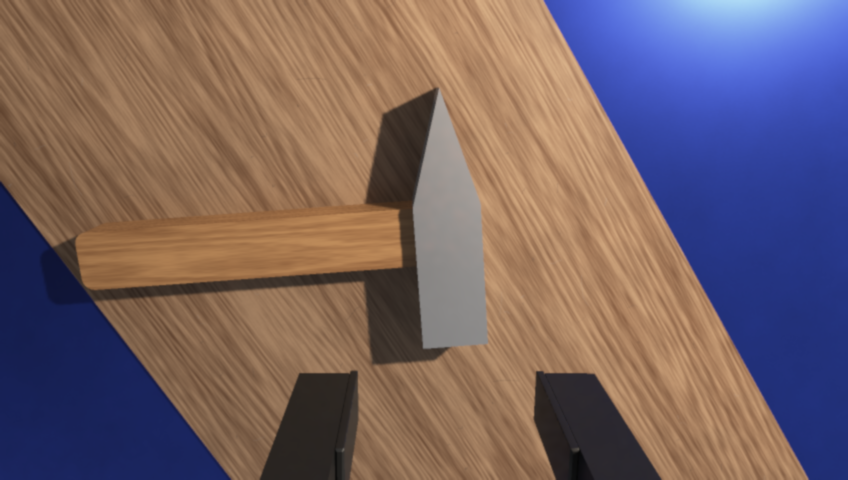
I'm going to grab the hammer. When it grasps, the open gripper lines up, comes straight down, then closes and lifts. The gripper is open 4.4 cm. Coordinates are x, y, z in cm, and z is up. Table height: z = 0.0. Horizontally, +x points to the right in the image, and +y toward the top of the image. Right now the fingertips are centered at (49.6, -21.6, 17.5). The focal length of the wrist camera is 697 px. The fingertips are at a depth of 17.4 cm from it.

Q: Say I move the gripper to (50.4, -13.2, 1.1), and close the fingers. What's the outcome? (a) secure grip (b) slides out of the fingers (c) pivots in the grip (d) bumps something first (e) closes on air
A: e

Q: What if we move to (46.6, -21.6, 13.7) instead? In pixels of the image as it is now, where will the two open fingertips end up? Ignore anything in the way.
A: (267, 340) and (413, 341)

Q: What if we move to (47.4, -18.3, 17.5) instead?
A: (264, 269) and (449, 270)
